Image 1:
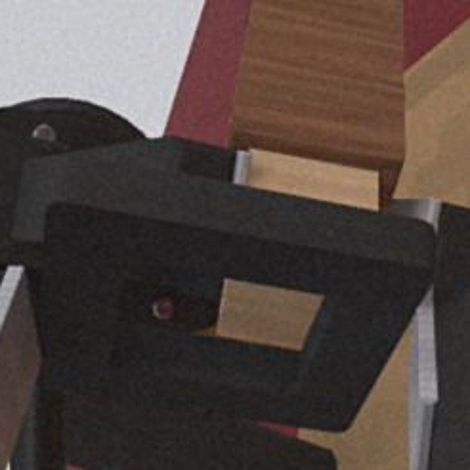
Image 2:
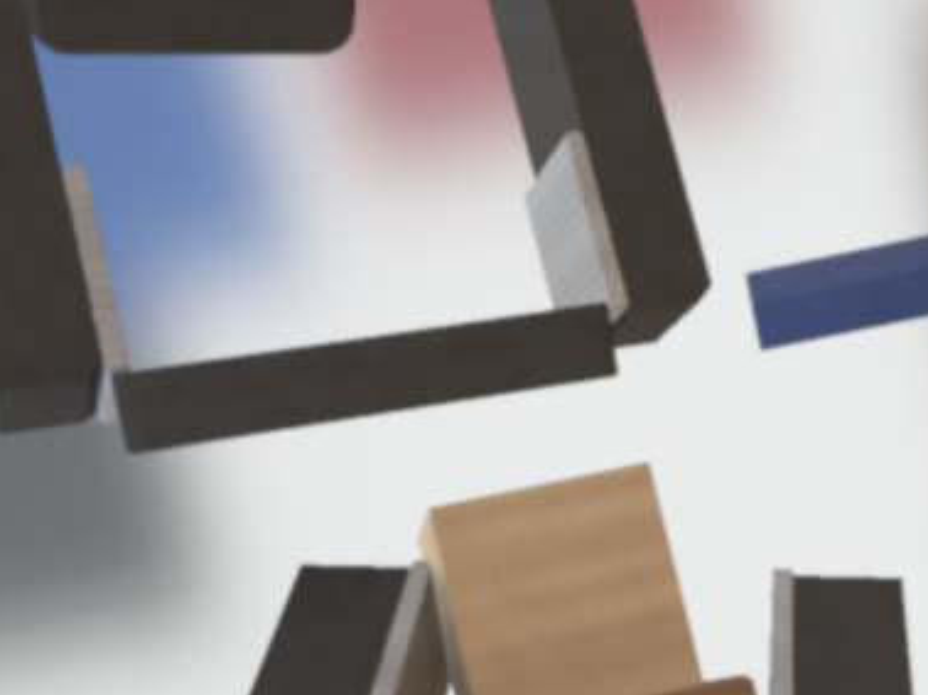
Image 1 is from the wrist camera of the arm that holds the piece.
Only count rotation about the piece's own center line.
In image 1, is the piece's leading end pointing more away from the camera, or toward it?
away
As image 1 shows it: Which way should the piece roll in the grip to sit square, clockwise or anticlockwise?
anticlockwise
